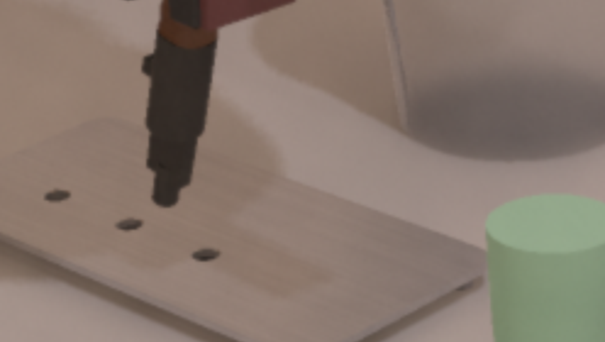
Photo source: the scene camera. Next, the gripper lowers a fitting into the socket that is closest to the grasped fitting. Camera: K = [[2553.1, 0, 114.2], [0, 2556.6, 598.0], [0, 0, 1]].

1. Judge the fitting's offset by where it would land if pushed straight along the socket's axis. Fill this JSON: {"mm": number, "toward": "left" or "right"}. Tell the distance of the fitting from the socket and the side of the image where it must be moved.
{"mm": 7.0, "toward": "right"}
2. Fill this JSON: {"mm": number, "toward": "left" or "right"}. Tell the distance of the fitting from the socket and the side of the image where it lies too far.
{"mm": 7.0, "toward": "left"}
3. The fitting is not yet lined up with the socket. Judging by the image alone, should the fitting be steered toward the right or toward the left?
Toward the right
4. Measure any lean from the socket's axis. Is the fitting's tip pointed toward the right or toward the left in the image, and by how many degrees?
Toward the left, 10°
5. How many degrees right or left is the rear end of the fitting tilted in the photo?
10° right.
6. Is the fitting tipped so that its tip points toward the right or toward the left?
Its tip points toward the left.
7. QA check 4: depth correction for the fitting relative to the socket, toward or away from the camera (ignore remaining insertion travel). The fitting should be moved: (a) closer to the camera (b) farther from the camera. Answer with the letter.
b
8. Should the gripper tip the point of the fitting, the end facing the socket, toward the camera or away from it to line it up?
Toward the camera
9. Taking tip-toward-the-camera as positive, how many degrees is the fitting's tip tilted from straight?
-12 degrees
